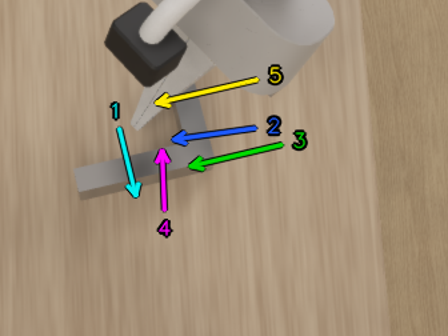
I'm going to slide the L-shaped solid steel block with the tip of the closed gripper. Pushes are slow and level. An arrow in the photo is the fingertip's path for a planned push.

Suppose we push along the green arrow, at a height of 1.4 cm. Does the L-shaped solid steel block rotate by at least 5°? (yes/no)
yes
